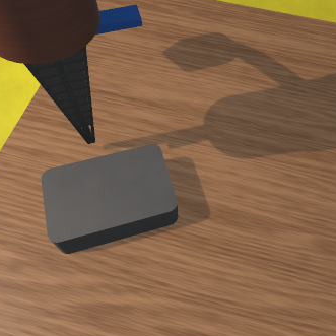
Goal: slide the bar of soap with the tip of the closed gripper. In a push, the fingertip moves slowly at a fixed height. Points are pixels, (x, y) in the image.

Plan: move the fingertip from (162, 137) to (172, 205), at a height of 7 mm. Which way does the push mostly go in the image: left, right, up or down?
down

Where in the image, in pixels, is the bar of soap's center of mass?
(111, 197)

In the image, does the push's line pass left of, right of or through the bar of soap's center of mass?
Right of it

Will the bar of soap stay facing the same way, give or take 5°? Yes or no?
No
